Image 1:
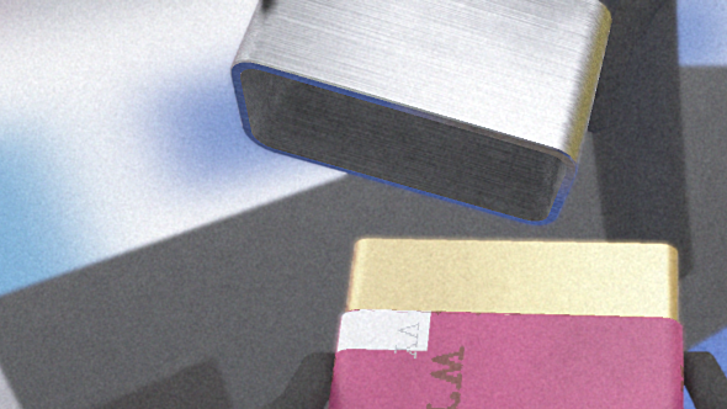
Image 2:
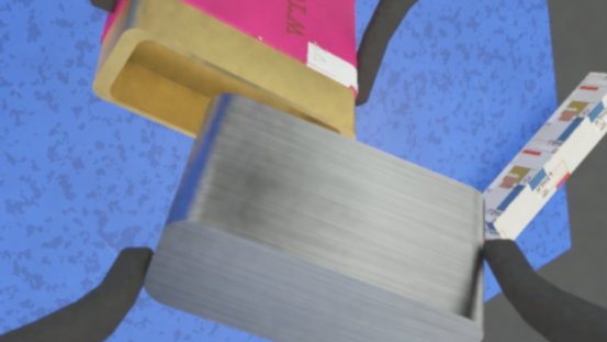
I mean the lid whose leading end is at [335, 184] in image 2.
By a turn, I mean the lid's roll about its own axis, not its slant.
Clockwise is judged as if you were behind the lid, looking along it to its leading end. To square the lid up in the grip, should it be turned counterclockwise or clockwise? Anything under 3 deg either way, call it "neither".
counterclockwise
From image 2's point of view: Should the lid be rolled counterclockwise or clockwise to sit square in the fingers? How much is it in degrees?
counterclockwise, 22 deg
